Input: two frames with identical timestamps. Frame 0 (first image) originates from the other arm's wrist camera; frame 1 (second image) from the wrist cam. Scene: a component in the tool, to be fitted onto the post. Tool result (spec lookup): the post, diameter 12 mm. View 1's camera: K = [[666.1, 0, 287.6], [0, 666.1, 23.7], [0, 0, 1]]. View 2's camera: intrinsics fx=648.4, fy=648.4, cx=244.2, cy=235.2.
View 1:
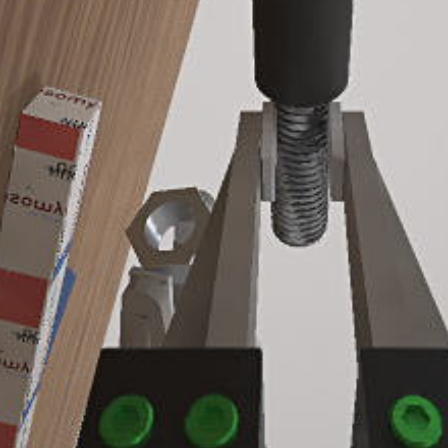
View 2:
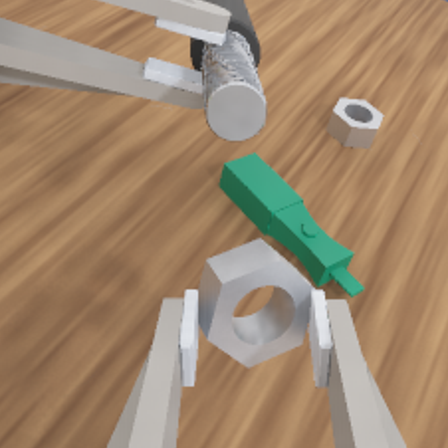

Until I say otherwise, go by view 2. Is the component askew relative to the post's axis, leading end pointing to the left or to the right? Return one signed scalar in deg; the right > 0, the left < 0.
-16
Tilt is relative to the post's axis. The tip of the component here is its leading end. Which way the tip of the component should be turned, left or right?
It should be turned to the right.
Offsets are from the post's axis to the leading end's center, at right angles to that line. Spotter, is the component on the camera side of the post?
No
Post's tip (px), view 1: (299, 226)
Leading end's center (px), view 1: (170, 225)
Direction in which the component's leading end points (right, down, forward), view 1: [-0.18, -0.68, -0.71]
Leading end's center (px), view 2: (244, 289)
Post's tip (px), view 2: (236, 113)
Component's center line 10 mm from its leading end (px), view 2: (263, 315)
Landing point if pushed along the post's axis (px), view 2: (240, 256)
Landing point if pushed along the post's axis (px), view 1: (164, 190)
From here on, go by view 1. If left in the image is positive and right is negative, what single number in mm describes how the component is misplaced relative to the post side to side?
+28.4 mm
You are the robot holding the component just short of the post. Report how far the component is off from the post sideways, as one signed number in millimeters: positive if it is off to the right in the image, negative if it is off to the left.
-28.4 mm
